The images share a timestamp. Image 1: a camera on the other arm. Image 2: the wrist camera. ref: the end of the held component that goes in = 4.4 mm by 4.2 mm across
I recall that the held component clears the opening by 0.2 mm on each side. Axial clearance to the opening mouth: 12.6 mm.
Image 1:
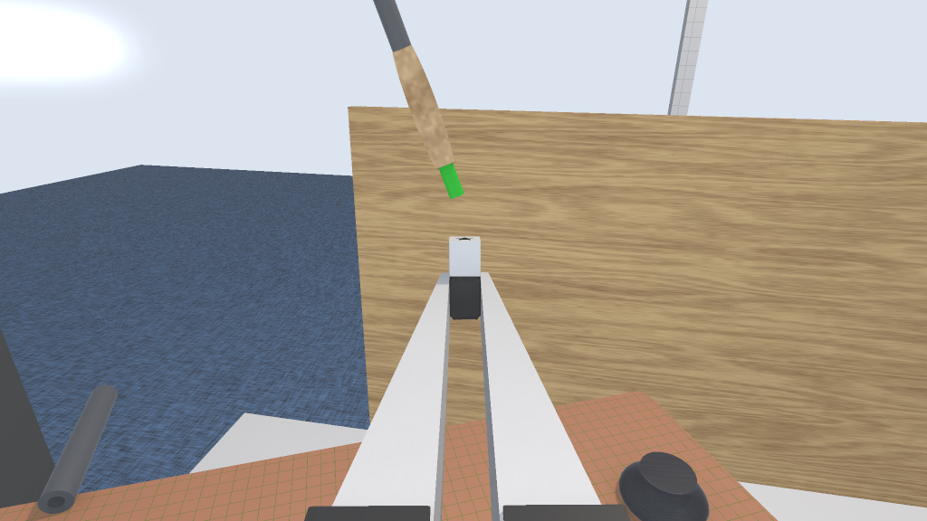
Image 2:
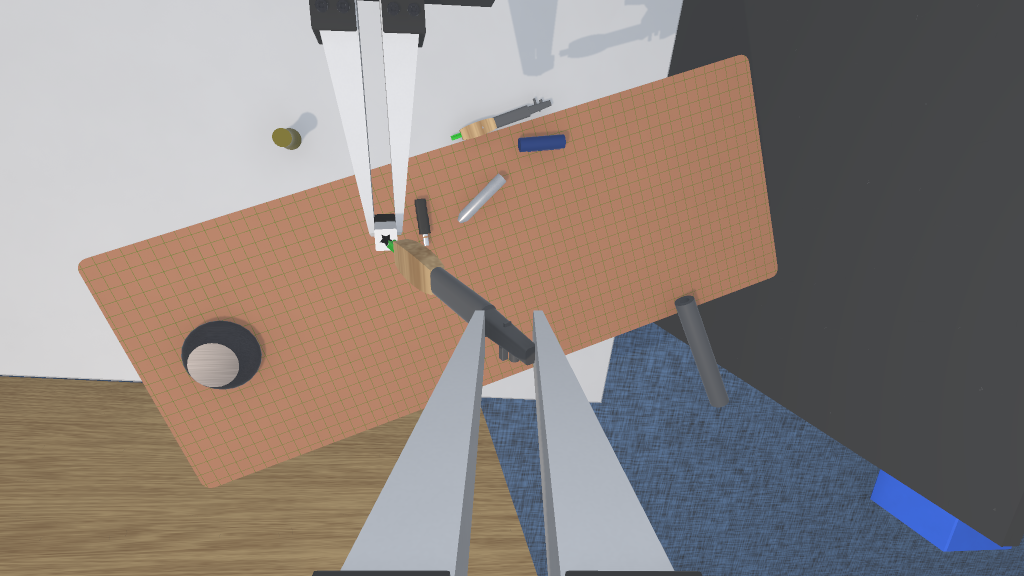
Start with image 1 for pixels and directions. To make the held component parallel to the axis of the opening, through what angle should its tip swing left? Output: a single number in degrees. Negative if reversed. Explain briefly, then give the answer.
Tip at [457, 196]
50 mm back along its center line: [391, 20]
If it were straight, that would be at [455, 7]
The difference has a component of 64.1 px left
At about 3.75 px/mm, that's 64.1 / 3.75 = 17.1 mm
Its rear end leans asin(17.1 / 50) = 20° that way, so its tip points right
So: +20

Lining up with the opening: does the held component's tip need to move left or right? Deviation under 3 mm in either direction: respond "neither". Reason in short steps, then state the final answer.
Tip at [457, 196], opening at [464, 238]
Gap along the axis ≈ 12.6 mm
Pushed straight in, it lands at [457, 240]
Its miss has a component of 6.9 px left
Scale that way ≈ 3.4 px/mm
Offset = 6.9 / 3.4 = 2.0 mm
So: neither

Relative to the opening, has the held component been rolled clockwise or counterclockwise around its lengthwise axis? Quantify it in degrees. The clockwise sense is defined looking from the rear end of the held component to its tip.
Counterclockwise, 1 degree

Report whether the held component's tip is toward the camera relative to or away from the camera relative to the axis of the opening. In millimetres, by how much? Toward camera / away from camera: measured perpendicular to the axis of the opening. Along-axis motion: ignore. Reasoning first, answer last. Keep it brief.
Image 1: tip at [457, 196], opening at [464, 238]
Image 2: tip at [391, 244], opening at [386, 239]
Let g be the gap along the axis, d the offset away from image 1's camera, and s the offset to the right in image 1
s ≈ -2.0 mm
In image 1 it looks 12.1 mm out along the axis: 0.99 g + 0.15 d = 12.1
In image 2 it looks 1.7 mm out along the axis: 0.32 g + 0.95 d + 0.03 s = 1.7
Solving: g = 12.6 mm, d = -2.4 mm
So: Toward, 2.4 mm

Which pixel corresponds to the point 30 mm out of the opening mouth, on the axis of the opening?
[463, 134]

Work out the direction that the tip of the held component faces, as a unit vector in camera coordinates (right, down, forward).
[0.35, 0.92, 0.18]

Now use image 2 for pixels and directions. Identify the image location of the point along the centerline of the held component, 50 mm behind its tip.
[450, 290]

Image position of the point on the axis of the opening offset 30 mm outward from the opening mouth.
[387, 266]

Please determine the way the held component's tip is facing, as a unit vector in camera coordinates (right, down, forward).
[-0.55, -0.36, 0.75]

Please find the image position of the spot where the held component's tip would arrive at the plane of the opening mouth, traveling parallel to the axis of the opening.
[390, 234]

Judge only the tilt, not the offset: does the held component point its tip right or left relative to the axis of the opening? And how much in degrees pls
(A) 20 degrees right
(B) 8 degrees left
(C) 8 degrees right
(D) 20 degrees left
D

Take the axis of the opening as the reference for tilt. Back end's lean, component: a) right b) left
a
